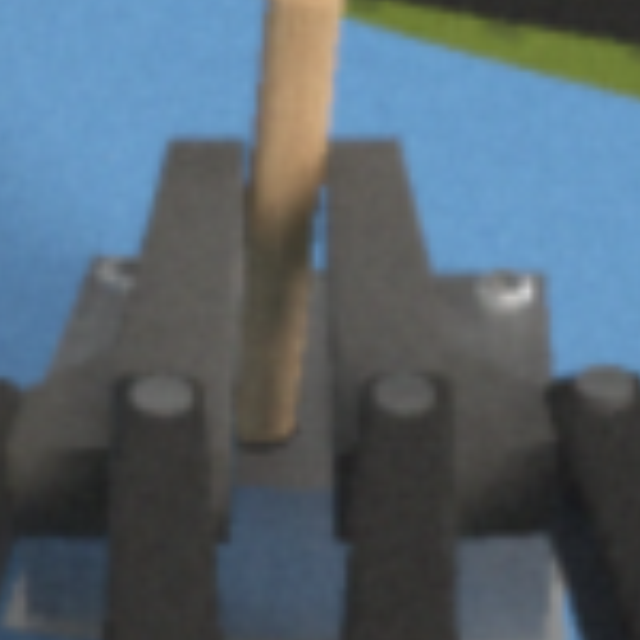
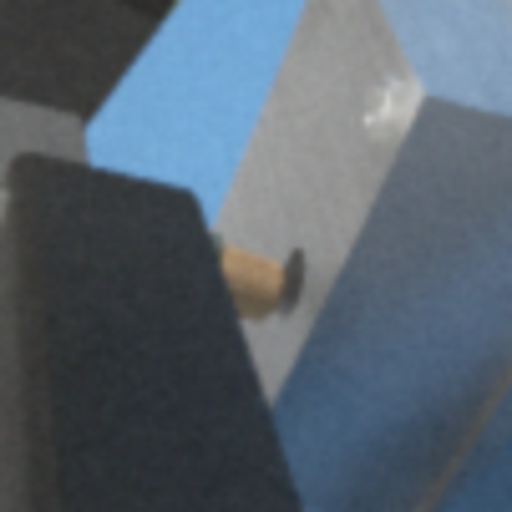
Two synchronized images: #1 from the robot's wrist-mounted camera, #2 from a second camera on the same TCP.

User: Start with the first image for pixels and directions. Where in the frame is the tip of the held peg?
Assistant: (258, 428)

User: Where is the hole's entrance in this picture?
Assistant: (258, 428)

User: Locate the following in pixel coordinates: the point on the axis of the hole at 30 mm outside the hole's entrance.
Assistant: (256, 212)

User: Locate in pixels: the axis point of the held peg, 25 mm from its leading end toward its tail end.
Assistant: (278, 245)

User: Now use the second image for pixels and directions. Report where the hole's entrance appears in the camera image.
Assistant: (290, 283)

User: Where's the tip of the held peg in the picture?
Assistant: (274, 294)

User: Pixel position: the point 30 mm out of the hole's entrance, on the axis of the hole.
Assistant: (41, 227)

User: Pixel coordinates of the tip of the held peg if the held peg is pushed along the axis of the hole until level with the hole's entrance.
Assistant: (296, 298)

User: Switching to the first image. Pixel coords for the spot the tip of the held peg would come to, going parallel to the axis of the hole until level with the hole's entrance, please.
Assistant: (258, 446)

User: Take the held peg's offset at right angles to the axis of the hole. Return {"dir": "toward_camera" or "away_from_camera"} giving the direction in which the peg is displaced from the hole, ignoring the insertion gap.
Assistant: {"dir": "toward_camera"}

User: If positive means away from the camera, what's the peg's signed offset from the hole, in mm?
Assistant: -3 mm

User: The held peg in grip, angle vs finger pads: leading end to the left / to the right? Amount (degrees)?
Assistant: 5.1° left

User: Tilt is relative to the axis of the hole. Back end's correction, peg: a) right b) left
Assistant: b

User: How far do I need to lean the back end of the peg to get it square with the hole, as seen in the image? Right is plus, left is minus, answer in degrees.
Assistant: -5.1°

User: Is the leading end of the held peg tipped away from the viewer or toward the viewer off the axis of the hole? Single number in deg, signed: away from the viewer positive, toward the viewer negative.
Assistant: -0.9
